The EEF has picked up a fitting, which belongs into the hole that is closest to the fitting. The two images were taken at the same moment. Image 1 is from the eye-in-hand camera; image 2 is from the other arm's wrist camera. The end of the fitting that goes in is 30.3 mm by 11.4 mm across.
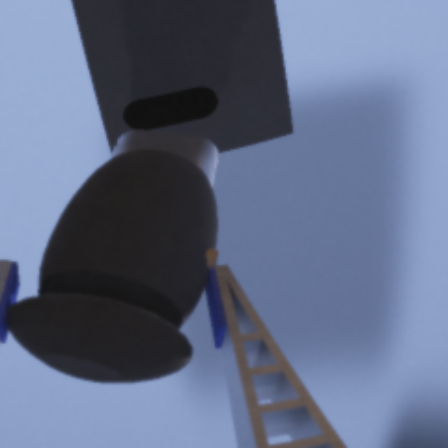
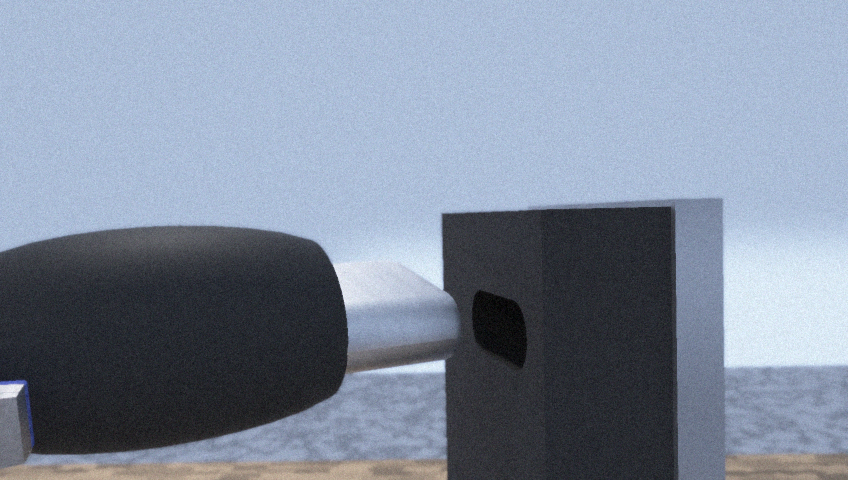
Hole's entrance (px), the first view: [170, 109]
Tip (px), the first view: [168, 147]
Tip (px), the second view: [420, 306]
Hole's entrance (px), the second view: [496, 327]
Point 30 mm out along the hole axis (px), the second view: [335, 337]
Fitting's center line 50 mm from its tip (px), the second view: [115, 337]
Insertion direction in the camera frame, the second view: [0.97, -0.03, 0.23]
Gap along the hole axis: 15.1 mm
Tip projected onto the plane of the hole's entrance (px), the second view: [501, 302]
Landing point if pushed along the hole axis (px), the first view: [164, 124]
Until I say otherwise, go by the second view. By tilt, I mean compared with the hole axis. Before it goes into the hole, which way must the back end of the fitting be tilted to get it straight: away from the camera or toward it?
The back end must be tilted 14° away from the camera.
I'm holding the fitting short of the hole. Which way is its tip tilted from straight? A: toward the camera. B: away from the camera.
B
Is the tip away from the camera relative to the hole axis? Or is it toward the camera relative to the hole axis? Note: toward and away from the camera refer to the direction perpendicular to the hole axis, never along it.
Toward
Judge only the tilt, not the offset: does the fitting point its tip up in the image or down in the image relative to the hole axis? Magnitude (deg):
Up, 3°
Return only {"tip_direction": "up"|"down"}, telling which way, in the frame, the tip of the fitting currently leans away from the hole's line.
{"tip_direction": "up"}
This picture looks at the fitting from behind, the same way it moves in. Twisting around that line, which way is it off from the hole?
Clockwise.
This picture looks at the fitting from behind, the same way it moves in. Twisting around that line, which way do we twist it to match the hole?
Counterclockwise.
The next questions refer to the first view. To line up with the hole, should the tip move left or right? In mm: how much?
Right, 2.7 mm
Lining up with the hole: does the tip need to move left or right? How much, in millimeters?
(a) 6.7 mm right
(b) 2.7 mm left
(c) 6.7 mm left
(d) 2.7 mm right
d
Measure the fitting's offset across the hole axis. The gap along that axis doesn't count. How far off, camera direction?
5.2 mm too far from the camera.
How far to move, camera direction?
5.2 mm toward the camera.
